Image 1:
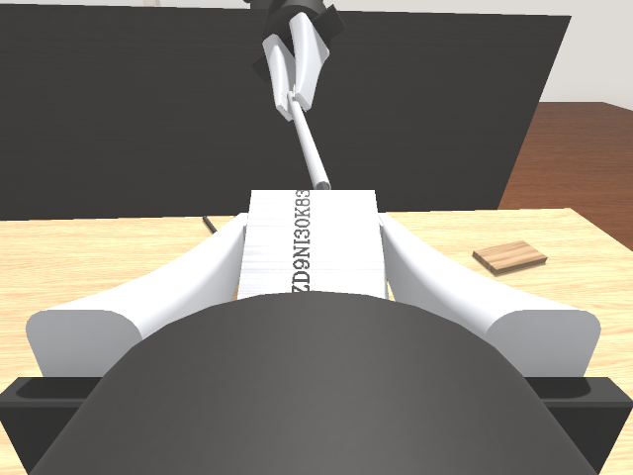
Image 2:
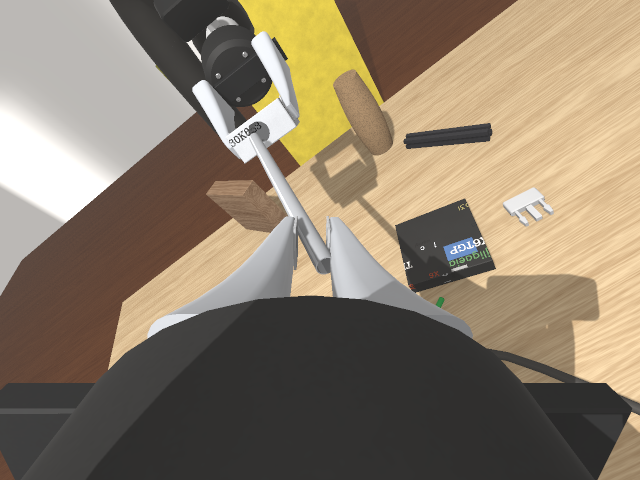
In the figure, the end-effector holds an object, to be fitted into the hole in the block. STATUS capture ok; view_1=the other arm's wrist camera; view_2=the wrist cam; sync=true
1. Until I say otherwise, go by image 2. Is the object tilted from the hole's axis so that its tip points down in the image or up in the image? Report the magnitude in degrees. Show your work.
Tip at (254, 138)
50 mm back along its center line: (266, 159)
If it were straight, that would be at (241, 146)
The difference has a component of 14.7 px down in the image
At about 1.56 px/mm, that's 14.7 / 1.56 = 9.4 mm
Its tail end leans asin(9.4 / 50) = 11° that way, so its tip points up in the image
Final answer: Up, 11°
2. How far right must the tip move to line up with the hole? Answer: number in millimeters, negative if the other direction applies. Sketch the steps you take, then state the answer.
Tip at (254, 138), hole at (259, 132)
Gap along the axis ≈ 12.6 mm
Pushed straight in, it lands at (257, 136)
Its miss has a component of 2.4 px left
Scale that way ≈ 1.22 px/mm
Offset = 2.4 / 1.22 = 2.0 mm
Final answer: 2.0
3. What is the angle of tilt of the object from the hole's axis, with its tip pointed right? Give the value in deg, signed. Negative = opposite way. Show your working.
Tip at (254, 138)
50 mm back along its center line: (266, 159)
If it were straight, that would be at (241, 146)
The difference has a component of 23.0 px right
At about 1.53 px/mm, that's 23.0 / 1.53 = 15.0 mm
Its tail end leans asin(15.0 / 50) = 17° that way, so its tip points left
Final answer: -17
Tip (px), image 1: (322, 188)
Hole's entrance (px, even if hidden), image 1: (315, 206)
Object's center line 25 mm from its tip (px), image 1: (315, 166)
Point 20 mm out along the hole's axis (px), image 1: (315, 175)
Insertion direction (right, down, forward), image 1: [0.00, 0.83, -0.55]
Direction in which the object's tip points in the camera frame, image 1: [0.14, 0.60, -0.79]
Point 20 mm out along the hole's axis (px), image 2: (255, 134)
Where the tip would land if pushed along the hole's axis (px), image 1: (323, 208)
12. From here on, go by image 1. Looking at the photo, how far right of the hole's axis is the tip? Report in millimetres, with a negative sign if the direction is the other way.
3.4
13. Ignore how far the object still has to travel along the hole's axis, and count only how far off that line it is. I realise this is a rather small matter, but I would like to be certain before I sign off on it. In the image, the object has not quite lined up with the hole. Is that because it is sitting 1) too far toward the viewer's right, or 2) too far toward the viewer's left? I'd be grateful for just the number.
1
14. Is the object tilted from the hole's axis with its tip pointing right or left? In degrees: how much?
Right, 9°
